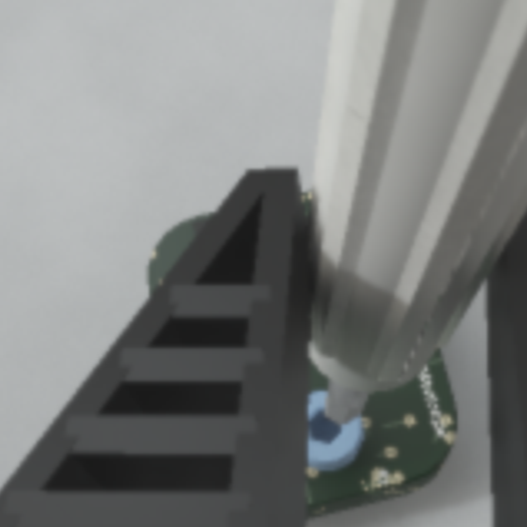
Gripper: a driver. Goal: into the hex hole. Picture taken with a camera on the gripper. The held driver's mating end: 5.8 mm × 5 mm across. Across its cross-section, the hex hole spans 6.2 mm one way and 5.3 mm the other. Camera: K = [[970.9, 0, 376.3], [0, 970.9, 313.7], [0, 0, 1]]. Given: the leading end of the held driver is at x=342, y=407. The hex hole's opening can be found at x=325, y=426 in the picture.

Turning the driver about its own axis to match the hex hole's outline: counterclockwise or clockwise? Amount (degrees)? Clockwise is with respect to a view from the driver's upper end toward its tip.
15 deg counterclockwise
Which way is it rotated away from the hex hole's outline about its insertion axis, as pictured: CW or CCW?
CW
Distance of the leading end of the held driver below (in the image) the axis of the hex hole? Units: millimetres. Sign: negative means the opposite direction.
1.7
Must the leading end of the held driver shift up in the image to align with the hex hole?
Yes
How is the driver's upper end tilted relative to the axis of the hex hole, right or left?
Right
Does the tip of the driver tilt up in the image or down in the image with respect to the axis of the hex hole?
Down
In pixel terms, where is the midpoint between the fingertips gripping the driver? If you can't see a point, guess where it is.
x=398, y=217
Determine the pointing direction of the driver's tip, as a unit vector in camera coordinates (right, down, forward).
[-0.12, 0.35, 0.93]
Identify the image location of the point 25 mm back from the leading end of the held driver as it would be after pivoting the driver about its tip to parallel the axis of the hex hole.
x=338, y=361
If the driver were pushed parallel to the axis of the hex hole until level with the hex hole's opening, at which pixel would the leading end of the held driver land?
x=344, y=436
